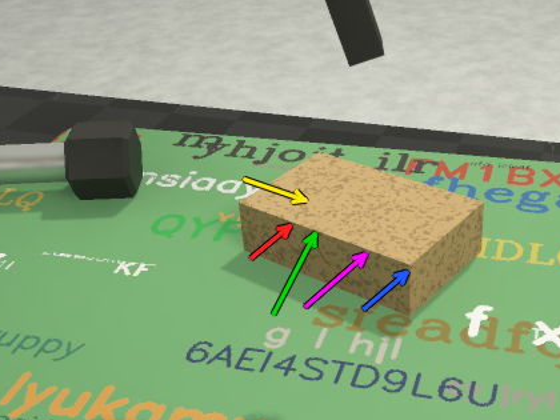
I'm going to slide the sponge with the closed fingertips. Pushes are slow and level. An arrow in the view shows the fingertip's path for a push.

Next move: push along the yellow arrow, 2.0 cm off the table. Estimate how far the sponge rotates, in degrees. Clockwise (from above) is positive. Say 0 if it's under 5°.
0
